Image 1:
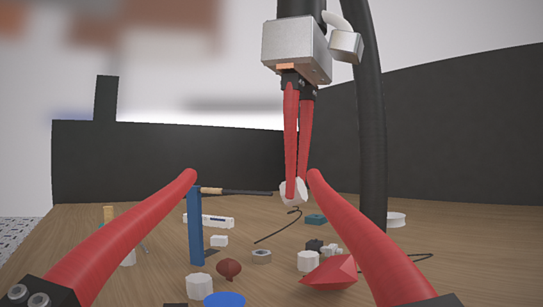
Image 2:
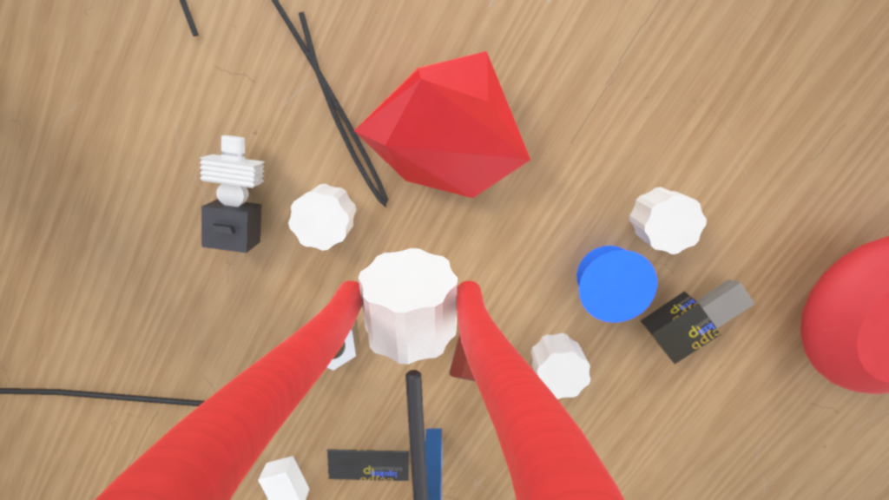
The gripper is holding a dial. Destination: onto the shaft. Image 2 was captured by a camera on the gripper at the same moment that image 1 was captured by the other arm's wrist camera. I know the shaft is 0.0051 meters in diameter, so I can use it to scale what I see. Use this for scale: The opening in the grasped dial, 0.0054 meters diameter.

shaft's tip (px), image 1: (272, 194)
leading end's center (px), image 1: (285, 194)
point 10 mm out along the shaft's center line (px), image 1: (280, 194)
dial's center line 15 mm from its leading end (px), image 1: (297, 190)
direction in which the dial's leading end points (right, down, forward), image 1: [-0.86, 0.35, 0.38]
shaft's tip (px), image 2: (413, 372)
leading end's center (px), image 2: (410, 329)
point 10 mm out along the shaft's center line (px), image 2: (411, 344)
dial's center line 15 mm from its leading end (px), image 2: (408, 292)
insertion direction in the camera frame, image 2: [0.03, 0.95, 0.30]
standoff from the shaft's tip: 15.2 mm
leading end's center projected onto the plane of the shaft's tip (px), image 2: (413, 372)
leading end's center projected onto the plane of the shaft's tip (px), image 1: (272, 194)

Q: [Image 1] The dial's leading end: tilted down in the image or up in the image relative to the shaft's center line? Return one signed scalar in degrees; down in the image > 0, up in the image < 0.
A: 19

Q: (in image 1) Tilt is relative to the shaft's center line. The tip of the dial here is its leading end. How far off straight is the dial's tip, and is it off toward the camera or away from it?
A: 5°, away from the camera

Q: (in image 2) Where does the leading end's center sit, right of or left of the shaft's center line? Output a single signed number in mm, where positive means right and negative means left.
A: 0.0
